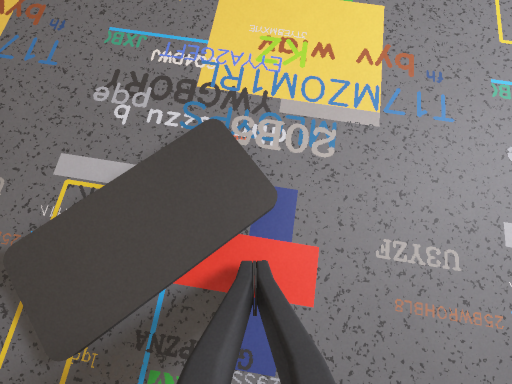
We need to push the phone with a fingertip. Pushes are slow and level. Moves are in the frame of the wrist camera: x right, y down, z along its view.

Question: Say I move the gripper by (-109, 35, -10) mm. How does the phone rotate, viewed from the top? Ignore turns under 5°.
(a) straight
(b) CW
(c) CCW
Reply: b
